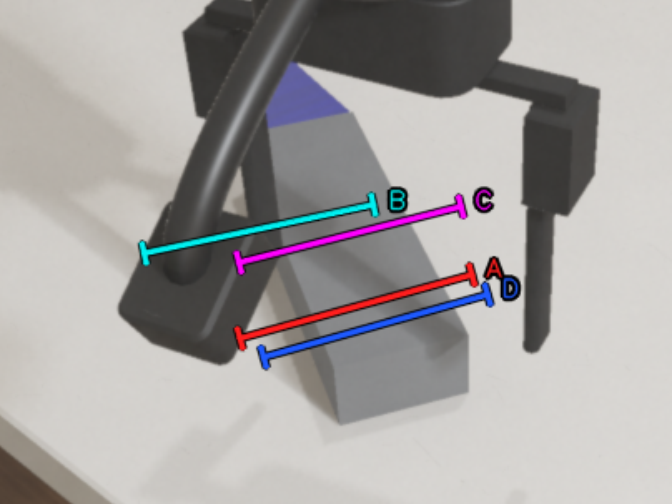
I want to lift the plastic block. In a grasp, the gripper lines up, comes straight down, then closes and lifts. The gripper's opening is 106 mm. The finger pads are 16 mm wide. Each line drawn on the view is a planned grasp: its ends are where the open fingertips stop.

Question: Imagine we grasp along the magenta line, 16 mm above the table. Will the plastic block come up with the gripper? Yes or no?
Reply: Yes
